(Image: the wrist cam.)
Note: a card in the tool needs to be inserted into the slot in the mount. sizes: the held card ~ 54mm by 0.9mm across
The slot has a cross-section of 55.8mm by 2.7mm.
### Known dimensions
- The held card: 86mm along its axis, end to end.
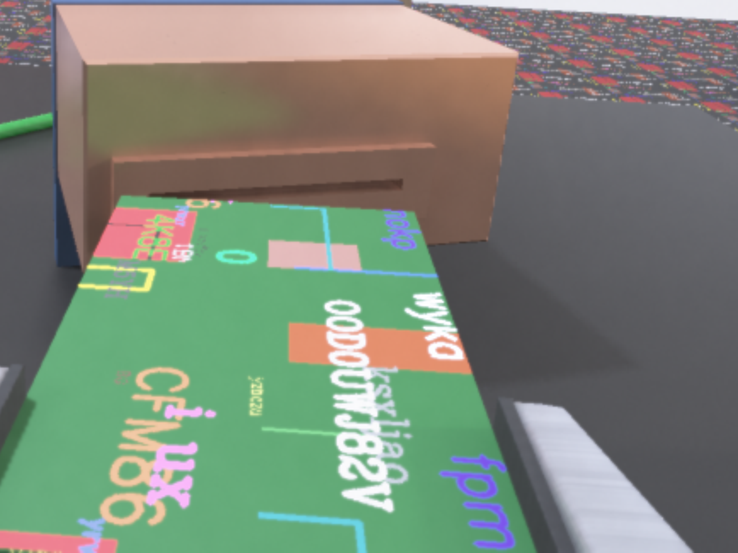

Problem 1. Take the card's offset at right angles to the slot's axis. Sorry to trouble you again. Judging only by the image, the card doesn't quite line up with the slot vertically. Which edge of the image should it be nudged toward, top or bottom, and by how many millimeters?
Bottom, 5.4 mm
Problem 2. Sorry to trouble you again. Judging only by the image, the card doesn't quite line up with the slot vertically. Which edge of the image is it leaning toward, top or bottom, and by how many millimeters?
Top, 5.4 mm
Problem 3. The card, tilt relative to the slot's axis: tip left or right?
Right
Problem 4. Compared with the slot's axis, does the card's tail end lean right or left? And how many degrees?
19.3 deg left
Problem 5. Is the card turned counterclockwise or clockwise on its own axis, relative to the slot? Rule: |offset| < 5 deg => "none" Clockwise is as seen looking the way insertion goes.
none
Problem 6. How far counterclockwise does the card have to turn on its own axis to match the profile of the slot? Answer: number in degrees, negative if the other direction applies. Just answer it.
-1.0
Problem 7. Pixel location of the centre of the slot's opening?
(280, 191)
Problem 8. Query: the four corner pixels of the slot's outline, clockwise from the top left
(148, 193), (403, 178), (401, 190), (148, 206)
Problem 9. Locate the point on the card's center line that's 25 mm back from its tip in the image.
(262, 267)
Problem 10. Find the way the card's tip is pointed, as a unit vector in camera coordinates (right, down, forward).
[0.08, -0.32, 0.94]
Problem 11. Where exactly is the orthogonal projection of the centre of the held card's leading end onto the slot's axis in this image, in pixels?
(310, 226)
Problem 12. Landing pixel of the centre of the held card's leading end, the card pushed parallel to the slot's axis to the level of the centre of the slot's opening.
(239, 172)
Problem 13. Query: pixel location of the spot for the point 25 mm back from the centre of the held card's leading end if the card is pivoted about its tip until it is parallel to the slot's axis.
(315, 267)
